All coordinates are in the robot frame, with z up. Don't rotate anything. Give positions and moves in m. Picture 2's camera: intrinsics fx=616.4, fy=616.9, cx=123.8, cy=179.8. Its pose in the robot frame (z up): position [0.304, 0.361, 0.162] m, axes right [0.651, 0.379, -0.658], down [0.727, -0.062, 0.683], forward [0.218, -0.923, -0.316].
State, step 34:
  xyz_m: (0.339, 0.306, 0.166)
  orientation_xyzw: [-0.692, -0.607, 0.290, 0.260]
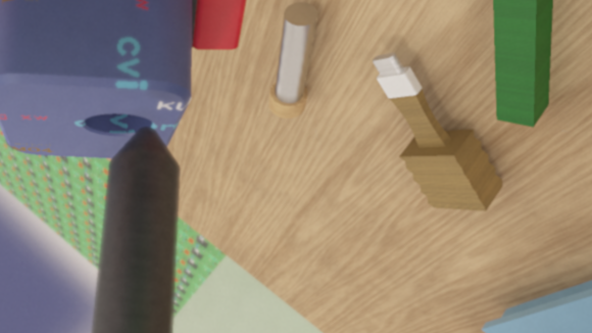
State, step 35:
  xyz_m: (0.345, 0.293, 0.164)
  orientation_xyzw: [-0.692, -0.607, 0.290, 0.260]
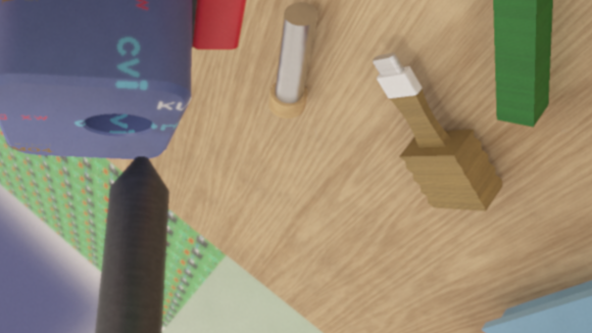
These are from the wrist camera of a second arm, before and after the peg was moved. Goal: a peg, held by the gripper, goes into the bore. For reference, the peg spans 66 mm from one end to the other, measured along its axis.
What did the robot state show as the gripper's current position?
(0.345, 0.293, 0.164)

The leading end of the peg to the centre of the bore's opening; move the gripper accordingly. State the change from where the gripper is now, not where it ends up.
(-0.006, -0.003, -0.002)

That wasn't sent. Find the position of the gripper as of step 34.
(0.339, 0.306, 0.166)

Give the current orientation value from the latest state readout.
[-0.692, -0.607, 0.290, 0.260]

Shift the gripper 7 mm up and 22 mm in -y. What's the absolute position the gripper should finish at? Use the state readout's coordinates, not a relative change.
(0.345, 0.271, 0.171)
